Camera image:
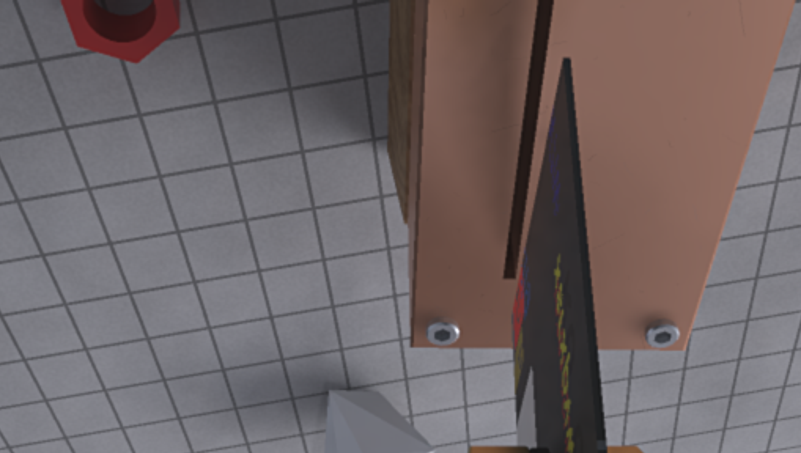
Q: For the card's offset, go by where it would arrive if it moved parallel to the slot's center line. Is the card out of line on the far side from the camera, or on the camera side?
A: On the far side from the camera, 1 mm.
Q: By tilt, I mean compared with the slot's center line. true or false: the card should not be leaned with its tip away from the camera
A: false
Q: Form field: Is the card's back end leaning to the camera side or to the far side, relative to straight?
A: The back end leans 12° to the far side.
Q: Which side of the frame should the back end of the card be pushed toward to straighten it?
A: Right
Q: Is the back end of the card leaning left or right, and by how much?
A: Left, 4°
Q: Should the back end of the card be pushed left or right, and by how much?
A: Right, 4°
